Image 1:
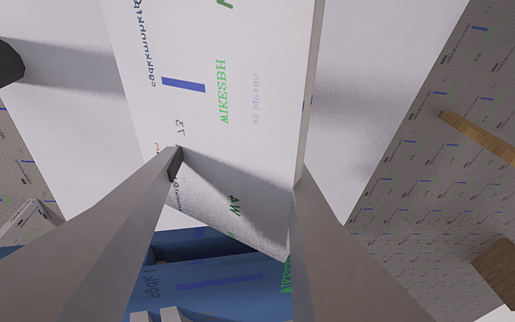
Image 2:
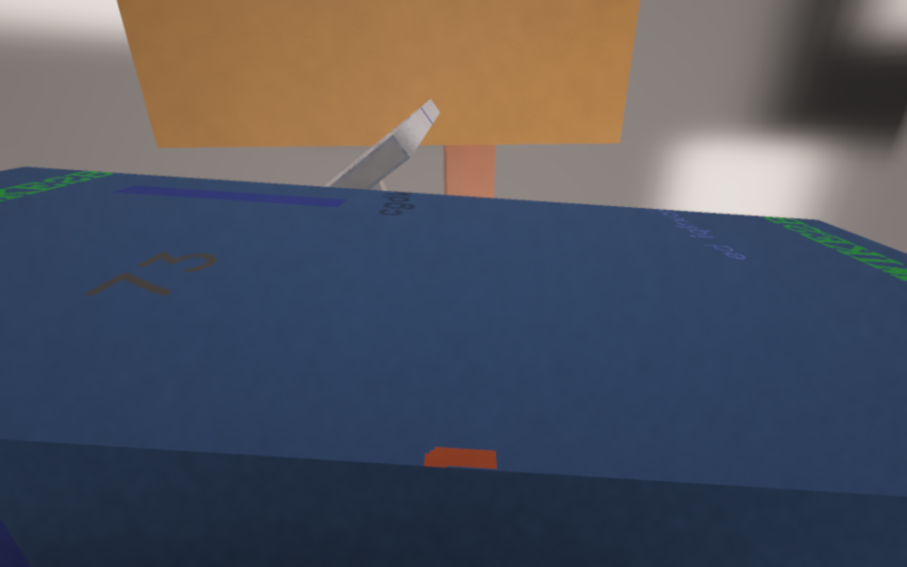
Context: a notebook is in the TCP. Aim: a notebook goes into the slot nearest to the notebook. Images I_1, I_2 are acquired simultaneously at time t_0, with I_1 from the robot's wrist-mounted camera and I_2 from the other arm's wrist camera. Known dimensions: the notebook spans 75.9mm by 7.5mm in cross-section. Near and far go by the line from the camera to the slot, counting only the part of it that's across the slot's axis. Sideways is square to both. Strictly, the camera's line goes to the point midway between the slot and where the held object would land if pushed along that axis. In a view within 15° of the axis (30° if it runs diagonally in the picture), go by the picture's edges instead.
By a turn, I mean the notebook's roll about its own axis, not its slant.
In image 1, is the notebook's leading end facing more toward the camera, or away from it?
Away
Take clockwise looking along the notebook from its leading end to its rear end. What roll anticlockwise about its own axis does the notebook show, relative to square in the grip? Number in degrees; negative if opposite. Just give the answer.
28.5
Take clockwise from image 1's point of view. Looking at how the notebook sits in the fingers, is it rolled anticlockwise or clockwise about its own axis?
Clockwise
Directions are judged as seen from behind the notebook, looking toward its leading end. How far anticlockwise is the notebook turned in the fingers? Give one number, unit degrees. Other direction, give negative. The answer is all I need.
-28.5
